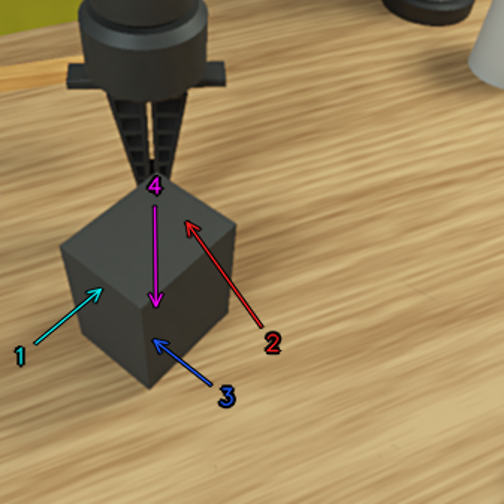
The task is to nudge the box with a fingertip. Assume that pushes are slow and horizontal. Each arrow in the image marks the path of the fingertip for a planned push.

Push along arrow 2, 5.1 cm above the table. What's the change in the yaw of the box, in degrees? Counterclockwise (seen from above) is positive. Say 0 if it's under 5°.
50
